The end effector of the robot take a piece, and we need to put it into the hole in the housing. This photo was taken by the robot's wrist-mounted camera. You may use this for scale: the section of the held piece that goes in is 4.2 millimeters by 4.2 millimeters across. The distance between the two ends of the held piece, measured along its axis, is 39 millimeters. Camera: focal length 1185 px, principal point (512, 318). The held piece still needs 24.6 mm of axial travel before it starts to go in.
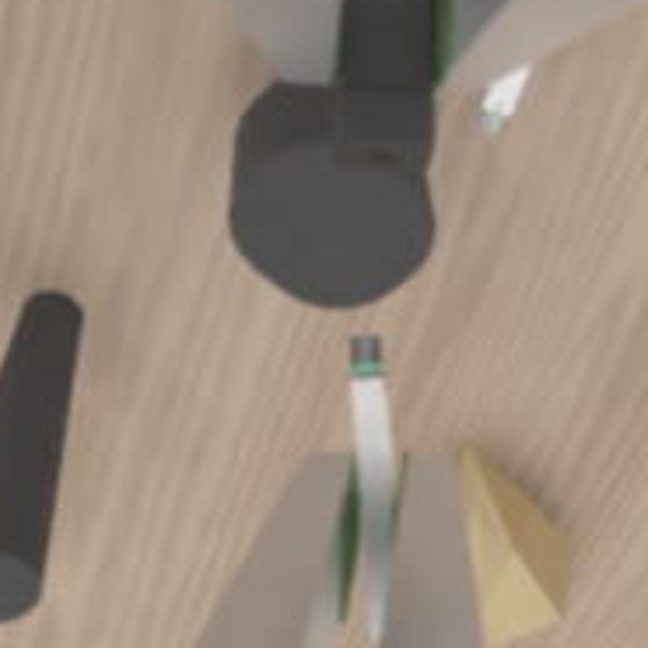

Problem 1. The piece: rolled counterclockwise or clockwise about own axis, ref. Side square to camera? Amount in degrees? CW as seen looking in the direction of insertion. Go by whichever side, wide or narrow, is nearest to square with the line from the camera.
Can't tell exactly from this view: probably between 5.0 degrees clockwise and 46.0 degrees counterclockwise. A closer look or another angle would help.
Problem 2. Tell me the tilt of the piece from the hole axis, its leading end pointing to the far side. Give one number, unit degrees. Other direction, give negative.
-4.0
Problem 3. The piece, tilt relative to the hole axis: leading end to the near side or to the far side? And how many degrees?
Near side, 4.0 degrees
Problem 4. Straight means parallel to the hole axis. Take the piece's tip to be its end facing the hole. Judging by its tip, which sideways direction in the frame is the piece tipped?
Left
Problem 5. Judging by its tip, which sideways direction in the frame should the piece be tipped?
Right
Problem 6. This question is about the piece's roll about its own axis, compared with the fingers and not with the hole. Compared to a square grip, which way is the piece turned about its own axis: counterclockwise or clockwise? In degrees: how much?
Can't tell exactly from this view: probably between 15.0 degrees clockwise and 37.0 degrees counterclockwise. A closer look or another angle would help.
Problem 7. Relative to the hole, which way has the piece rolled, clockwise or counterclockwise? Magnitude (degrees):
Unclear from this view: somewhere between 36.0 degrees clockwise and 16.0 degrees counterclockwise. A closer look or another angle would help.
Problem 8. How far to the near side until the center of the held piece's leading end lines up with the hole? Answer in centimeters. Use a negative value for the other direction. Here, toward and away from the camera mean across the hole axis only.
+0.04
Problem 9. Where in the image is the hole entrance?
(383, 158)
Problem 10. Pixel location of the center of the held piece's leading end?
(365, 336)
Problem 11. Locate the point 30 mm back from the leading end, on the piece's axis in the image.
(383, 563)
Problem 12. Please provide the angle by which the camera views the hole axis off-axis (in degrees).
72.9 degrees
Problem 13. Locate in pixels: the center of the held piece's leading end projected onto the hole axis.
(380, 336)
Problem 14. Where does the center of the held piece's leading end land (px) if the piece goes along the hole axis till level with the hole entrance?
(368, 158)
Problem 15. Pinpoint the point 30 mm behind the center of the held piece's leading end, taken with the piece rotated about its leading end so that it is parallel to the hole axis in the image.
(360, 566)
